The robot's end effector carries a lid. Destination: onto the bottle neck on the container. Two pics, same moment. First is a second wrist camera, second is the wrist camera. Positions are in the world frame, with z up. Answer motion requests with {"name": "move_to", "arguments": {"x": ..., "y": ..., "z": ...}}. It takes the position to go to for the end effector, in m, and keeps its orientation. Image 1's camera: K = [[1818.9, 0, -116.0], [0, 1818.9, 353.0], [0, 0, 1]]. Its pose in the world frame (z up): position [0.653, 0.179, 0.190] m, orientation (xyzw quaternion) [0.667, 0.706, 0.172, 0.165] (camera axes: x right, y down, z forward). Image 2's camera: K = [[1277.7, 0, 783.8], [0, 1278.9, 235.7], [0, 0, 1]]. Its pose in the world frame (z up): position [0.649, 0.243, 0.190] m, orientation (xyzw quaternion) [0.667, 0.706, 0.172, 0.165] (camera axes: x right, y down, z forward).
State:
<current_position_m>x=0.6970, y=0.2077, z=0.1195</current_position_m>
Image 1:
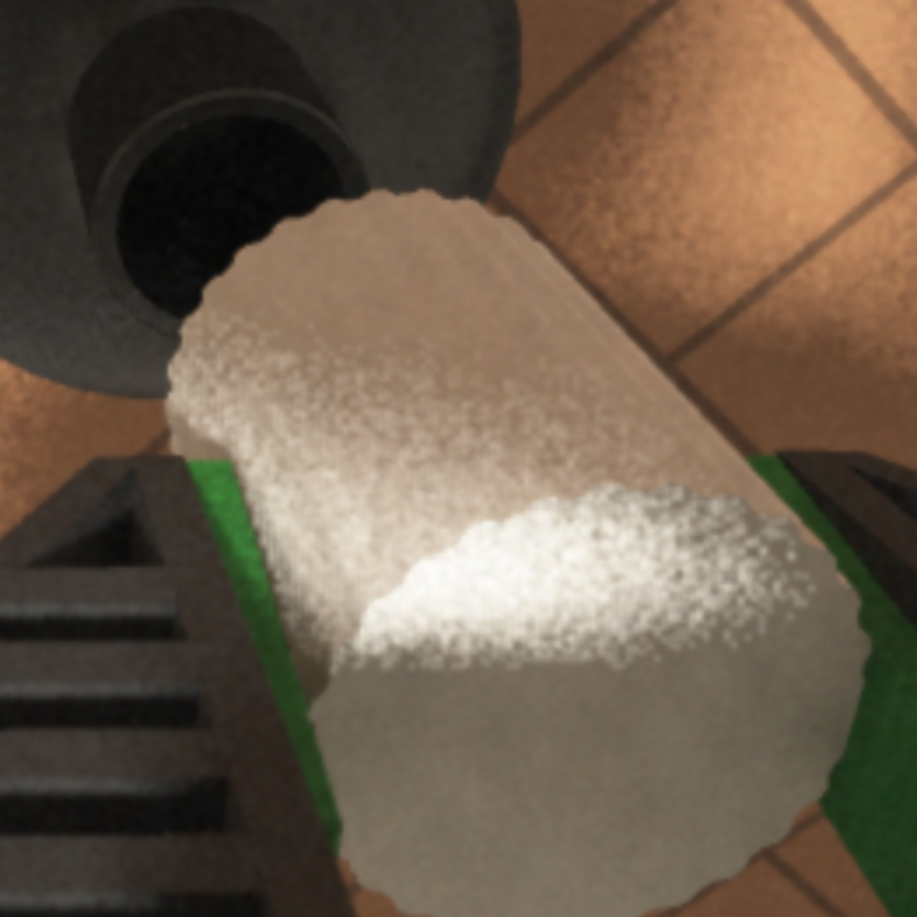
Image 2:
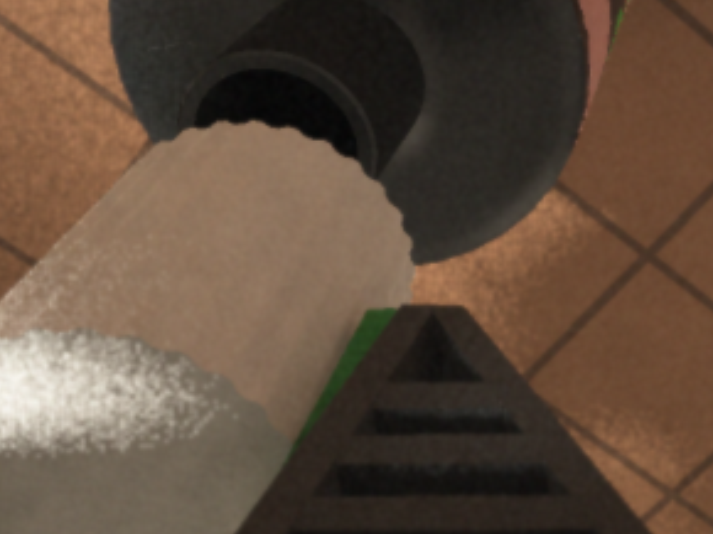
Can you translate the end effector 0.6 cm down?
{"name": "move_to", "arguments": {"x": 0.6970, "y": 0.2077, "z": 0.1135}}
